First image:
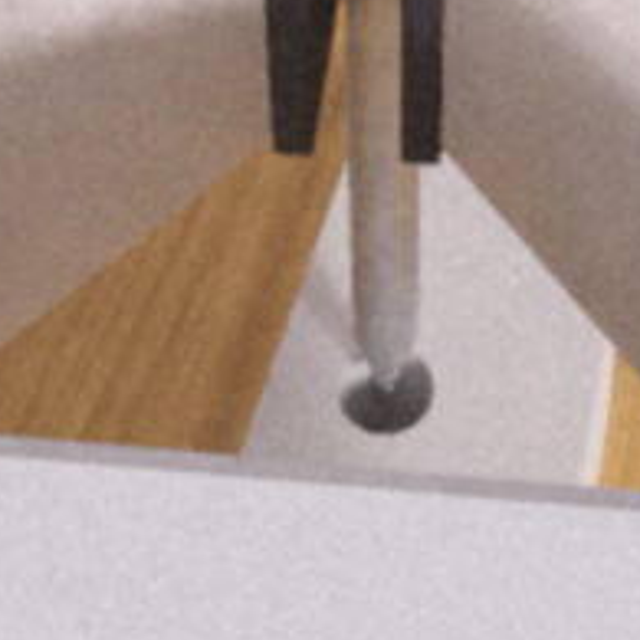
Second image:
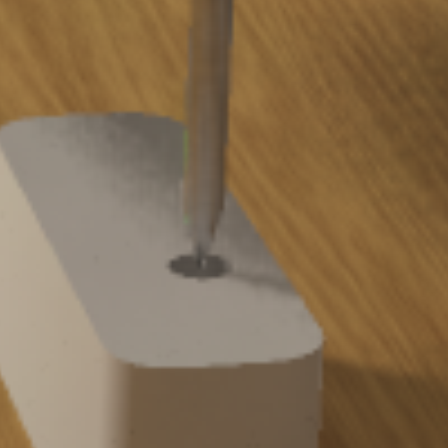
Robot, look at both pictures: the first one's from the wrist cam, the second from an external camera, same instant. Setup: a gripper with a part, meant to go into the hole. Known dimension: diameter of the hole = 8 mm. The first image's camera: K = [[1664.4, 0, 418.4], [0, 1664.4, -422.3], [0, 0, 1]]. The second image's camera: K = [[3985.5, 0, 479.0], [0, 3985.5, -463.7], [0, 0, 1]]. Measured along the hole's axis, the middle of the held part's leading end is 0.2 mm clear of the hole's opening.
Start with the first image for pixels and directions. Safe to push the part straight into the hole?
Yes. It's lined up and straight, so guide it straight in.
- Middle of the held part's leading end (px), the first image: (386, 387)
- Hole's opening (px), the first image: (385, 388)
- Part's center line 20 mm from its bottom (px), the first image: (384, 225)
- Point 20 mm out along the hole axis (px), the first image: (383, 225)
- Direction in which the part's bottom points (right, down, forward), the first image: [0.00, 0.86, 0.51]
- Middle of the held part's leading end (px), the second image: (200, 265)
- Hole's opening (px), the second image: (200, 266)
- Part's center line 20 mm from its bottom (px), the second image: (207, 109)
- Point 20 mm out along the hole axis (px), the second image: (208, 110)
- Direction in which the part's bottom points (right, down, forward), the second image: [-0.06, 0.98, 0.20]
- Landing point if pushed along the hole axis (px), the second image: (200, 266)
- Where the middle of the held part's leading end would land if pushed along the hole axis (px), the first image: (386, 388)
